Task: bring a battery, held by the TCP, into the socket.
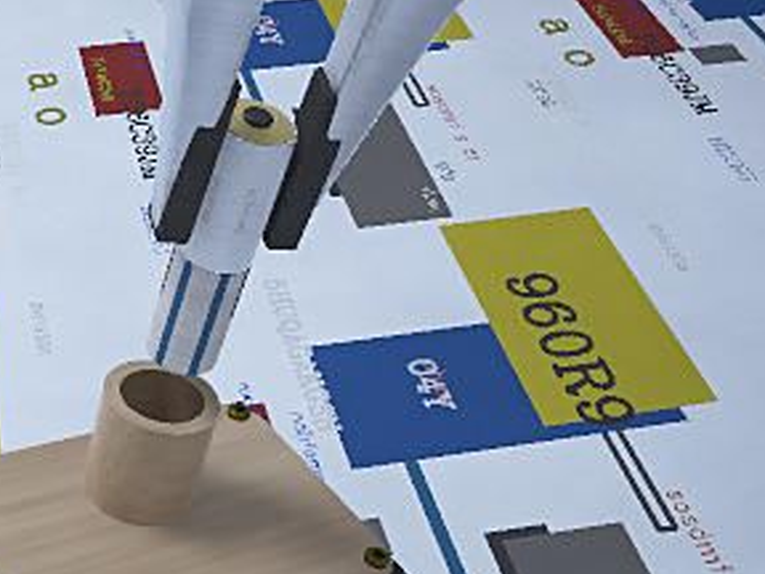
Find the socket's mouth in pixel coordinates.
(162, 395)

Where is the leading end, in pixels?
(181, 351)

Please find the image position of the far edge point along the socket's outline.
(168, 371)

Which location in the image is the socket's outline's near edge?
(155, 420)

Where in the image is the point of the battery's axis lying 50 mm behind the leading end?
(256, 121)

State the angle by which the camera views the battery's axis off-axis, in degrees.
51.0 degrees

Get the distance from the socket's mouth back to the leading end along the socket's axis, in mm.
6.8 mm

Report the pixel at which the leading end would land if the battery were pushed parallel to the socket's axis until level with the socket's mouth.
(173, 379)

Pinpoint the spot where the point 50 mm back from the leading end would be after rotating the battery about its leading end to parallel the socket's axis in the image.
(247, 103)

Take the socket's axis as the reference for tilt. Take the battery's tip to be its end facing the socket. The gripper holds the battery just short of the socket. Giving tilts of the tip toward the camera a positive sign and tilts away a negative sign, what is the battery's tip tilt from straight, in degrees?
-6.1°

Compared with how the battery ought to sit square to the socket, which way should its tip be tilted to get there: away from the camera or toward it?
Toward it

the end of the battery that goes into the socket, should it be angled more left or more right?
right

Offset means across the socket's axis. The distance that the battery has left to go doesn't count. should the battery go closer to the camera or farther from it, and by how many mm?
closer to the camera, 6.2 mm

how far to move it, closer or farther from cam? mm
closer, 6.2 mm
